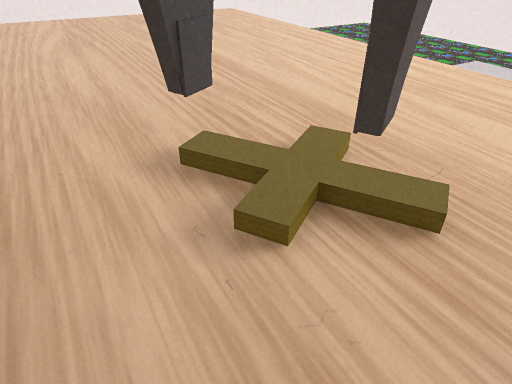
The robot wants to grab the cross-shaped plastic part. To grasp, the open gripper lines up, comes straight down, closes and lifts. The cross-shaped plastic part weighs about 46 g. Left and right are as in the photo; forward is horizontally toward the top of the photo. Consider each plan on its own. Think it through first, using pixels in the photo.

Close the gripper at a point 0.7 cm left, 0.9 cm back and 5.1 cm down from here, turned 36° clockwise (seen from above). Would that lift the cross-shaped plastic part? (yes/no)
Open fingertips: (225, 198) and (289, 293)
Their height above the table: 0.4 cm
Way in: clear.
The fingers overlap it by 0.7 cm from their tips.
They meet a corner or a slope.
That's too steep for friction to hold.
Answer: no

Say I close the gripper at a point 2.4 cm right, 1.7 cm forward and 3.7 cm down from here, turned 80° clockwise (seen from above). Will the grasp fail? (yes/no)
Open fingertips: (307, 214) and (333, 145)
Their height above the table: 1.7 cm
Way in: clear.
Between the pads: nothing. They close 0.7 cm short of it.
Answer: yes

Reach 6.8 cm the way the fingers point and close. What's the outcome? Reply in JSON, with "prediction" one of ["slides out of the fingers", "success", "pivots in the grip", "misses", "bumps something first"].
Open fingertips: (212, 232) and (333, 280)
Their height above the table: -1.4 cm
Way in: a finger hits the table at (199, 219).
Answer: {"prediction": "bumps something first"}

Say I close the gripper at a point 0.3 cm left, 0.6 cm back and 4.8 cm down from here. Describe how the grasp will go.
Open fingertips: (201, 206) and (335, 255)
Their height above the table: 0.6 cm
Way in: clear.
The fingers overlap it by 0.4 cm from their tips.
Width at the pads: 2.4 cm
Once gripped, the pads press on it head-on.
Weight: about 46 g
Center of mass: (301, 173), 4.5 cm horizontally from the middle of where it's gripped
The pads can hold that.
Answer: It's held firmly, and lifts cleanly.

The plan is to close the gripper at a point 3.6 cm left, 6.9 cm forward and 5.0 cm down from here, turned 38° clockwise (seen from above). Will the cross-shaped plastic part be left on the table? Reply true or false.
Open fingertips: (189, 127) and (217, 172)
Their height above the table: 0.4 cm
Way in: a finger hits the cross-shaped plastic part at (232, 159).
Answer: true

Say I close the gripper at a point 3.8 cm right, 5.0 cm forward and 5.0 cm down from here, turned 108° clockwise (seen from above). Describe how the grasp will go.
Open fingertips: (299, 184) and (369, 146)
Their height above the table: 0.4 cm
Way in: a finger hits the cross-shaped plastic part at (286, 168).
Answer: A finger hits the cross-shaped plastic part on the way in.

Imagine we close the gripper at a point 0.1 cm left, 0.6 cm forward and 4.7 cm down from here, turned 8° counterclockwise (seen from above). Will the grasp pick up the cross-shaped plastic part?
Open fingertips: (204, 193) and (338, 225)
Their height above the table: 0.8 cm
Way in: clear.
The fingers overlap it by 0.3 cm from their tips.
Width at the pads: 2.5 cm
Once gripped, the pads press on it about 5° from head-on.
Weight: about 46 g
Center of mass: (301, 173), 3.8 cm horizontally from the middle of where it's gripped
The pads can hold that.
Answer: Yes

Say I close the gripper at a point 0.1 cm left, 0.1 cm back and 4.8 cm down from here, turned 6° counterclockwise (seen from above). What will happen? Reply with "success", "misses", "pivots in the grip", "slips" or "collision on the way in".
Open fingertips: (202, 203) and (339, 240)
Their height above the table: 0.6 cm
Way in: clear.
The fingers overlap it by 0.4 cm from their tips.
Width at the pads: 2.4 cm
Once gripped, the pads press on it head-on.
Weight: about 46 g
Center of mass: (301, 173), 4.3 cm horizontally from the middle of where it's gripped
The pads can hold that.
Answer: success
